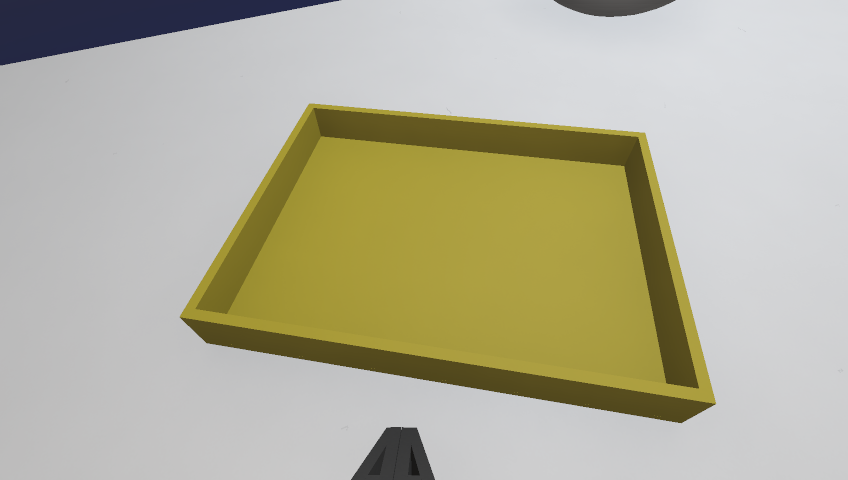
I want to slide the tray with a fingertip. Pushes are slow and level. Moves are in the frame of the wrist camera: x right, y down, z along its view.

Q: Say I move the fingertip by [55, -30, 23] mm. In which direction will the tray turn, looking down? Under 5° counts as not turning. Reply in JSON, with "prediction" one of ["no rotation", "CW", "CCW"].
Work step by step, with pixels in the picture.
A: The push goes from [401, 439] to [550, 330].
In the picture, it goes mostly right.
The center of mass is at [451, 233]. Projected to the push's height, it's at [451, 226].
The push's line passes below the center of mass.
Pushing right, below the center of mass, turns it counterclockwise.
Answer: {"prediction": "CCW"}
